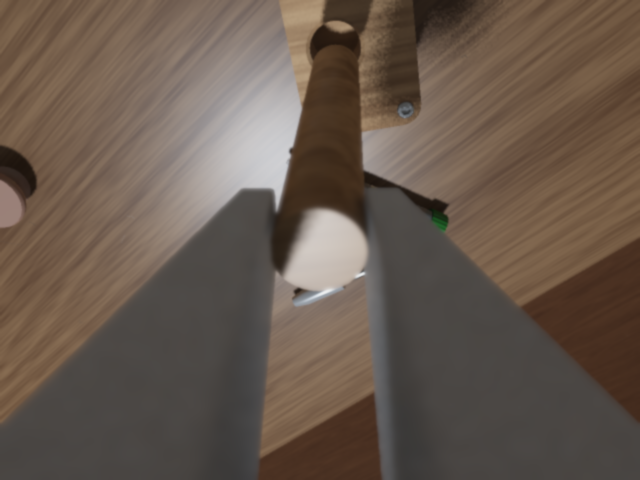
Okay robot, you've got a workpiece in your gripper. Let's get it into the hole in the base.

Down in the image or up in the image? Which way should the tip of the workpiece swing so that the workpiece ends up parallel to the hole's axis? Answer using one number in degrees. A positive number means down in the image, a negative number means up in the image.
1

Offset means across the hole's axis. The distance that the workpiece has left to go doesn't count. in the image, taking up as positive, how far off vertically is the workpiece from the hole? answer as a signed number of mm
-1.3 mm

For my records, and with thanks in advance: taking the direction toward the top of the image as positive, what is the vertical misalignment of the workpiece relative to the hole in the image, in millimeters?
-1.3 mm

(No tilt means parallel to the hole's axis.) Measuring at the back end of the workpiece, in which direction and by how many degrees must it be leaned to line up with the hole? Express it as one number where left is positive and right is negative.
-2°

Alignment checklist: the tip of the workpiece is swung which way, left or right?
right
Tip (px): x=335, y=69
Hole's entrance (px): x=335, y=49
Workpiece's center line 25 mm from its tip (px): x=332, y=96
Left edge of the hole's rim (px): x=309, y=49
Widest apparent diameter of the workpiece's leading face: 48 px
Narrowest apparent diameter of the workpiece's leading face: 47 px
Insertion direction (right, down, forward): [0.02, -0.54, 0.84]

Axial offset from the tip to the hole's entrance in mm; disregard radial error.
Unclear from nearly end-on: about 12 to 30 mm. A look from the side would settle it.
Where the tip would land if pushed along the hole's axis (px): x=335, y=53
